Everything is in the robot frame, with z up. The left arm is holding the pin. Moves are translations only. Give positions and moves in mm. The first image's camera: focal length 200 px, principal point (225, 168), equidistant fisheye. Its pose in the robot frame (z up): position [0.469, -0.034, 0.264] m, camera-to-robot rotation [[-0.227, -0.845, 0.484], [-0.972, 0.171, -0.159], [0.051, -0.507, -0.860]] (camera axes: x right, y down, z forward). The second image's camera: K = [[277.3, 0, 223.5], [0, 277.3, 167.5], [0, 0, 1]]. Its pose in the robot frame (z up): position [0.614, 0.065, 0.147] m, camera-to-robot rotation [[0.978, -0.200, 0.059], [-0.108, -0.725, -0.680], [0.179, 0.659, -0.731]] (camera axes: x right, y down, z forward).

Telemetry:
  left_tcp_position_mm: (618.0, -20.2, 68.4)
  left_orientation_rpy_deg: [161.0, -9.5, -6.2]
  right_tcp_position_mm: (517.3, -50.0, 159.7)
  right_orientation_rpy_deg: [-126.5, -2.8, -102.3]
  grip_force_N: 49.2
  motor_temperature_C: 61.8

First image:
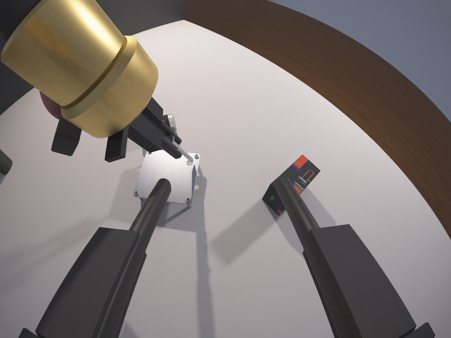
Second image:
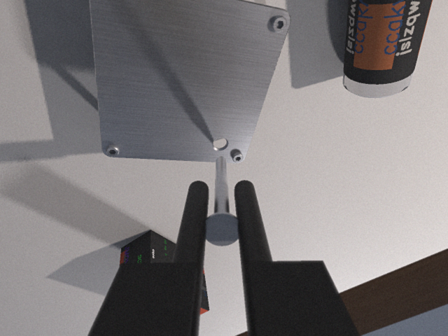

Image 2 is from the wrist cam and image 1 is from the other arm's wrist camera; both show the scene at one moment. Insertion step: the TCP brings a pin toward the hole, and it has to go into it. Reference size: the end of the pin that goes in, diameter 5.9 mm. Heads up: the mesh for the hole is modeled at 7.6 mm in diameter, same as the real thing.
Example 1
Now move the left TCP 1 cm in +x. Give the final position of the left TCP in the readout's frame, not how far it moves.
(628.0, -20.2, 68.4)
